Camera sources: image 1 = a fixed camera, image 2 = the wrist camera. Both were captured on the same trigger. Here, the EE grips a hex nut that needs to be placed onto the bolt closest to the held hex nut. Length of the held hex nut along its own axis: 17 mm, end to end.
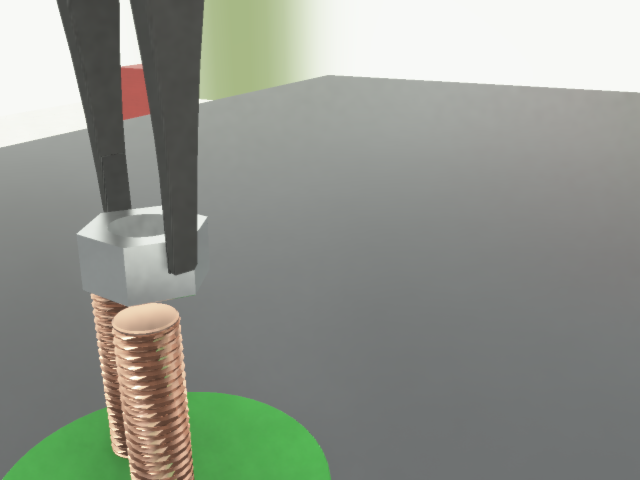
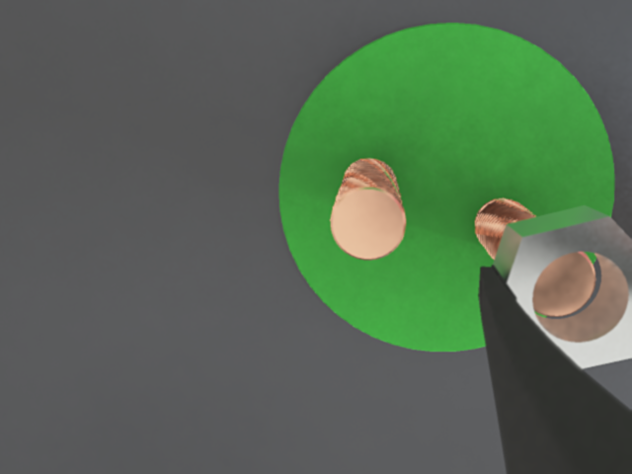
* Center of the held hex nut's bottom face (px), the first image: (148, 279)
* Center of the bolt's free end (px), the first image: (145, 316)
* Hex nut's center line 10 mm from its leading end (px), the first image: (146, 248)
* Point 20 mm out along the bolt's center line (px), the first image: (138, 252)
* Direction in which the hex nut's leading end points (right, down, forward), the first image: [-0.02, 0.94, 0.35]
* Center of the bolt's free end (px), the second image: (557, 281)
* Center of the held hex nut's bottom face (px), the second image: (558, 278)
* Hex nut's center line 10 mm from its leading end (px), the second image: (570, 289)
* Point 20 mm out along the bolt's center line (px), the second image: (580, 305)
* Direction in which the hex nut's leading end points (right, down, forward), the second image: [0.07, -0.18, 0.98]
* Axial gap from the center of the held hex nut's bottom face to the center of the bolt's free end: 9.8 mm
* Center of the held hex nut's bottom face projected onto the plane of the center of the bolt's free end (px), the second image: (548, 268)
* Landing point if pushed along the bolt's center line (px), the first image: (152, 310)
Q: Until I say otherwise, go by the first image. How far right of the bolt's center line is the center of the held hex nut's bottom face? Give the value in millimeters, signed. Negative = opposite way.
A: 2.0
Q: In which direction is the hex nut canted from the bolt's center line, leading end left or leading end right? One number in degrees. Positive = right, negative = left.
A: -1
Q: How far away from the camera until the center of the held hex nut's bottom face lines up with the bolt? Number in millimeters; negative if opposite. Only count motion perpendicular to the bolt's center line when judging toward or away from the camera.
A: -3.9
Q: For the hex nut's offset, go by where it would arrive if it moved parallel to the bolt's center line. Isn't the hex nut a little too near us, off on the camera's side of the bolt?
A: No
